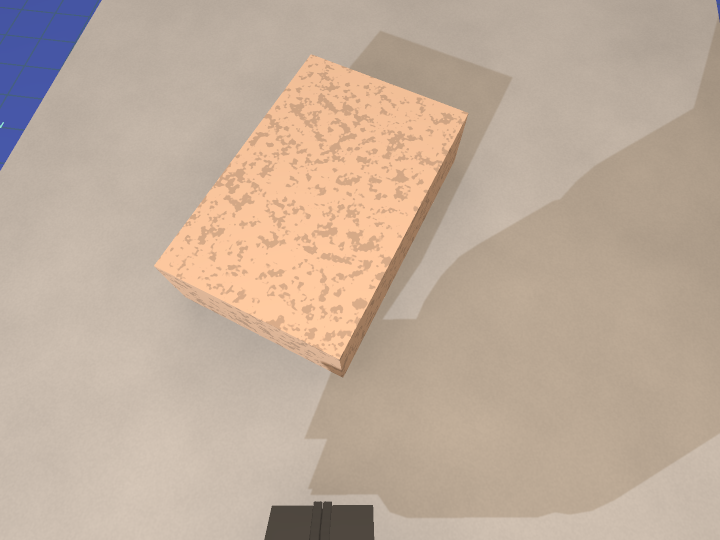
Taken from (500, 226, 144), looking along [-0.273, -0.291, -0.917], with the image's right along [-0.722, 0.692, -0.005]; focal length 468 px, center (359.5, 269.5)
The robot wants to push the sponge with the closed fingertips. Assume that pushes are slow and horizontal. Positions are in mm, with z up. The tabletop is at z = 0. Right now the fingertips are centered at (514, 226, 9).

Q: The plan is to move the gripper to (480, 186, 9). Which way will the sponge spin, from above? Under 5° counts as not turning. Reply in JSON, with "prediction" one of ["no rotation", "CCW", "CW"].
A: {"prediction": "no rotation"}

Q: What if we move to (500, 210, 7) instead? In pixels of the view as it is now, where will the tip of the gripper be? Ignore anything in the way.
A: (323, 429)
